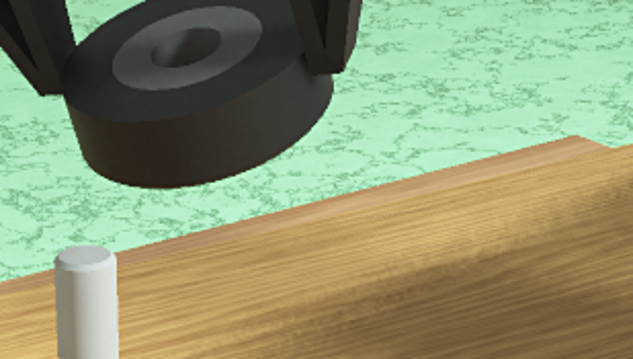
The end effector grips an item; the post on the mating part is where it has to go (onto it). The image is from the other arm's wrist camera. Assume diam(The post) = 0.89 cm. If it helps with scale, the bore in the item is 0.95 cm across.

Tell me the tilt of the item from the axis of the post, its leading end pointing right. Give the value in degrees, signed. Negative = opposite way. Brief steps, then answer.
Leading end at (205, 117)
10 mm back along its center line: (187, 53)
If it were straight, that would be at (205, 44)
The difference has a component of 18.2 px left
At about 7.89 px/mm, that's 18.2 / 7.89 = 2.3 mm
Its top leans asin(2.3 / 10) = 13° that way, so its leading end points right
Answer: +13
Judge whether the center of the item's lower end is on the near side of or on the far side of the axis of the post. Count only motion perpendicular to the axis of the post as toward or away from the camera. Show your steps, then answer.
Leading end at (205, 117), post at (84, 254)
Gap along the axis ≈ 22.1 mm
Pushed straight on, it lands at (206, 271)
Its miss has a component of 21.1 px to the near side
Scale that way ≈ 2.78 px/mm
Offset = 21.1 / 2.78 = 7.6 mm
Answer: near side
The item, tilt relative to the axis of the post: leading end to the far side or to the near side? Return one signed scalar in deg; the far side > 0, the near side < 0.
+12
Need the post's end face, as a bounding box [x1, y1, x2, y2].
[58, 244, 110, 264]
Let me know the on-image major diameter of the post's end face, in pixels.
52 px
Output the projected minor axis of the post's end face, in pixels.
20 px
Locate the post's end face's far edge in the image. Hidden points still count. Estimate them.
(85, 244)
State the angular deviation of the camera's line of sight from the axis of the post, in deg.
67°
